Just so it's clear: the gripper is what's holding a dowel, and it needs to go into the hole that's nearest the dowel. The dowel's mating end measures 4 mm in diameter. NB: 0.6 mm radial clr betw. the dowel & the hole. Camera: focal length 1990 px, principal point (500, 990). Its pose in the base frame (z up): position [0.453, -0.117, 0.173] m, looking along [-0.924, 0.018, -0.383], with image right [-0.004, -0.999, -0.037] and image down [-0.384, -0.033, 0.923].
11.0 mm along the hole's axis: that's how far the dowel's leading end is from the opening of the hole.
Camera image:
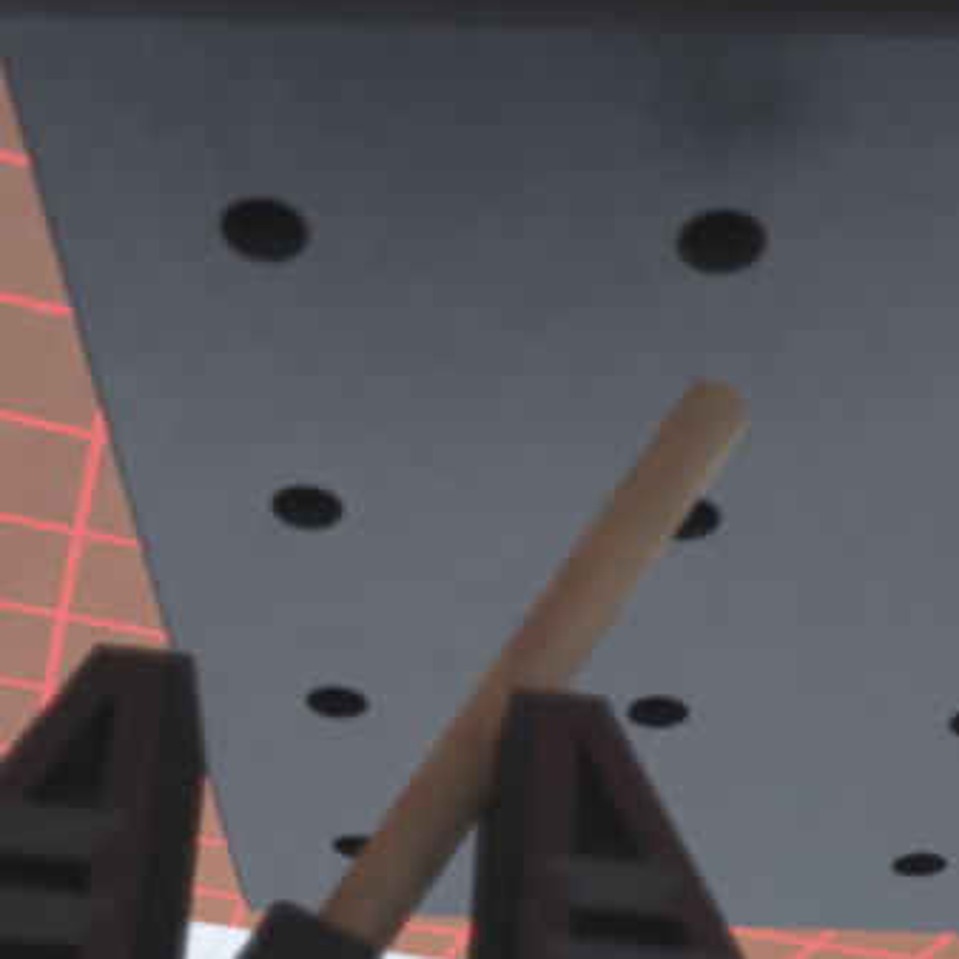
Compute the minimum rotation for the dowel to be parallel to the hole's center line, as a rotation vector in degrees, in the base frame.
[29, 0, 0]
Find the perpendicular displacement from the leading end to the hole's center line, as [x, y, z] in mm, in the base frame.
[0.4, 0.0, 0.0]
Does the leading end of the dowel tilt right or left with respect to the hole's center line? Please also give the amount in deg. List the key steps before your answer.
Leading end at (721, 399)
30 mm back along its center line: (443, 801)
If it were straight, that would be at (725, 876)
The difference has a component of 281.3 px left
At about 19.42 px/mm, that's 281.3 / 19.42 = 14.5 mm
Its tail end leans asin(14.5 / 30) = 29° that way, so its leading end points right
Answer: right, 29°
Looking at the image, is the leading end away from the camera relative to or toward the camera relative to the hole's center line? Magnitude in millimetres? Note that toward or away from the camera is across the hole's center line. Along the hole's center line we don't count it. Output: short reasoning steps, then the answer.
Leading end at (721, 399), hole at (721, 242)
Gap along the axis ≈ 11.0 mm
Pushed straight in, it lands at (721, 248)
Its miss has a component of 5.4 px away from the camera
Scale that way ≈ 12.38 px/mm
Offset = 5.4 / 12.38 = 0.4 mm
Answer: away, 0.4 mm
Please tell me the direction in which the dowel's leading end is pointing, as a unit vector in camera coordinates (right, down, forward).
[0.52, -0.79, 0.33]
